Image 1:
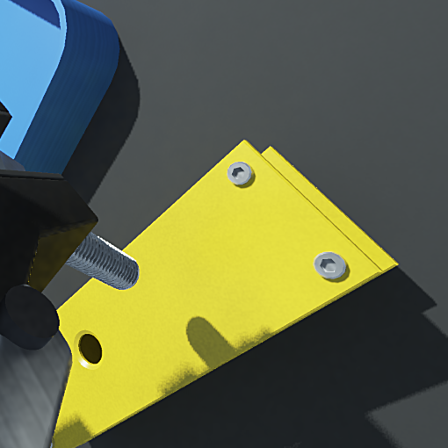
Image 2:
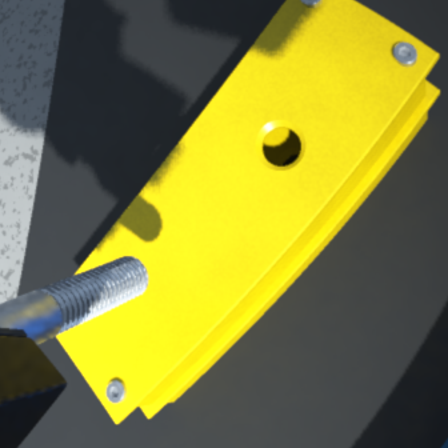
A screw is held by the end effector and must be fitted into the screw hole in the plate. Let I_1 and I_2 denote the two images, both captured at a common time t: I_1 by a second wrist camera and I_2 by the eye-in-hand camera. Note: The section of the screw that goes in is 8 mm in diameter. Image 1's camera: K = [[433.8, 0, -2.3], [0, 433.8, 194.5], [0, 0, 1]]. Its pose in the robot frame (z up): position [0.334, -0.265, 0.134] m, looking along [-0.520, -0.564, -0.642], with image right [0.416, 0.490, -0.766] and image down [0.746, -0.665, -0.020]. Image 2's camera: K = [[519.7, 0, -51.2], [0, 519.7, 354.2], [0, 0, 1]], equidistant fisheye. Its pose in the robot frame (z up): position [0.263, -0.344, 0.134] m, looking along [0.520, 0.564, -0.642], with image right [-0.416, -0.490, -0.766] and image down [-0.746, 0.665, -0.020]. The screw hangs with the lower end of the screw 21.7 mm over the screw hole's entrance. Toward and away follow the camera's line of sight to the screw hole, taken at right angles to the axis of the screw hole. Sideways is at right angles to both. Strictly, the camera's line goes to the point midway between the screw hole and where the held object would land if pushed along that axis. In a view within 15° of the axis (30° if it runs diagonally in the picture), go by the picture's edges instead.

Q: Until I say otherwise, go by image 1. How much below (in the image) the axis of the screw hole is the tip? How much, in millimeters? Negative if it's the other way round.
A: -15.9

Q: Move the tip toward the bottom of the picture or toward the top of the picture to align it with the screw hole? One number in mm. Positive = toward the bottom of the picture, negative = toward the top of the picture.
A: 15.9

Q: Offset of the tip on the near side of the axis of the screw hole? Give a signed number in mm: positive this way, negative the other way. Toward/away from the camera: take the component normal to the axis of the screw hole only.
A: 36.1

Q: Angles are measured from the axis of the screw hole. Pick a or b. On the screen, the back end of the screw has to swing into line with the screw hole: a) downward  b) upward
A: a

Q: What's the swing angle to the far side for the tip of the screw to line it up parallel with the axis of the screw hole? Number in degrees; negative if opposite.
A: -14
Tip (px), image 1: [124, 273]
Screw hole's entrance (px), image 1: [88, 349]
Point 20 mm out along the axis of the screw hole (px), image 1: [42, 364]
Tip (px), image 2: [131, 275]
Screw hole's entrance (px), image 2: [280, 144]
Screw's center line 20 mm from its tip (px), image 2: [65, 304]
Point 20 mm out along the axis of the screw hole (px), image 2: [251, 105]
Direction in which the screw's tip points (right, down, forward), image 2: [0.78, -0.34, 0.53]
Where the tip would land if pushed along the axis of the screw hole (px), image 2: [179, 289]
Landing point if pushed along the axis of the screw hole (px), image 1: [172, 265]

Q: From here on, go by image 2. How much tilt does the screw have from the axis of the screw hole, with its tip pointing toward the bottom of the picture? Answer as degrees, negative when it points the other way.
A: -19

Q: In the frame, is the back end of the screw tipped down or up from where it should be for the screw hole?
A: down
